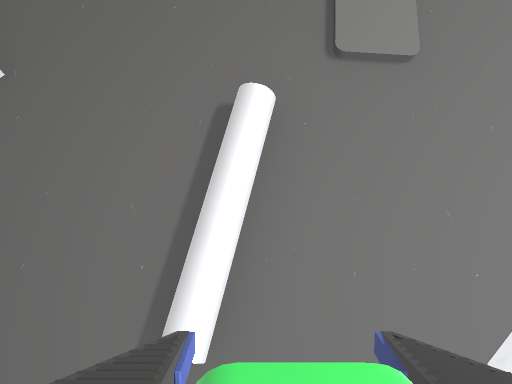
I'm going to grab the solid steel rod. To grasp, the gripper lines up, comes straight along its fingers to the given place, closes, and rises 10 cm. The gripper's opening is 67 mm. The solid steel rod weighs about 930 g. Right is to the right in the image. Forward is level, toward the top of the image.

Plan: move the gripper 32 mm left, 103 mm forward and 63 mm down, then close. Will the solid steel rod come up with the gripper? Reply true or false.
false

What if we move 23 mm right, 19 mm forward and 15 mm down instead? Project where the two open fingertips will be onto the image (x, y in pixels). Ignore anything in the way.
(257, 290) and (412, 290)

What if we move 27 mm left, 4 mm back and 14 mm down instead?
(135, 347) and (299, 348)

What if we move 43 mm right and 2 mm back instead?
(310, 348) and (491, 348)

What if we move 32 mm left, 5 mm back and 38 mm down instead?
(140, 344) and (281, 344)
